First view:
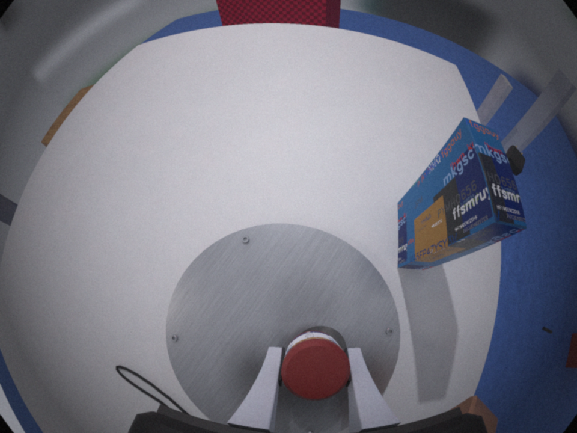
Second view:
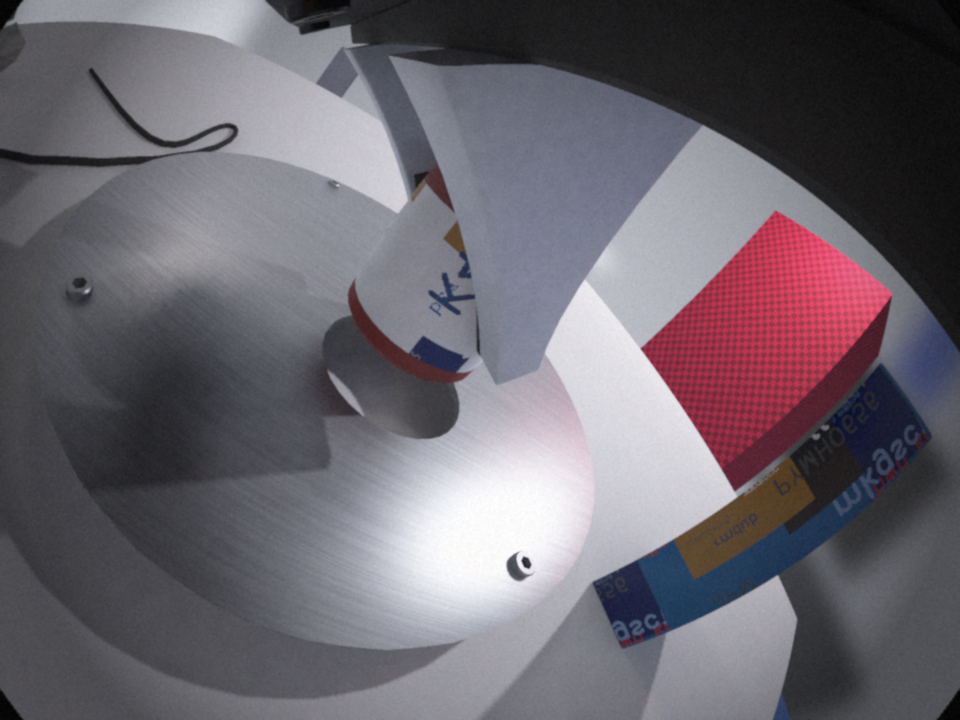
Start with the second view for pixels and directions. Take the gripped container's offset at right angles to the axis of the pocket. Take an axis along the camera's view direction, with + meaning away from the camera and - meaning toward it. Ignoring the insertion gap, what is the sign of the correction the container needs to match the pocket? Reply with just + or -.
-
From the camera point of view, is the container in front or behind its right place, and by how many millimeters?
Behind, 3.2 mm
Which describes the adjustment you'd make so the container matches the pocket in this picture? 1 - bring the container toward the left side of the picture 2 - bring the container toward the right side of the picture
2
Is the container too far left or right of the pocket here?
left
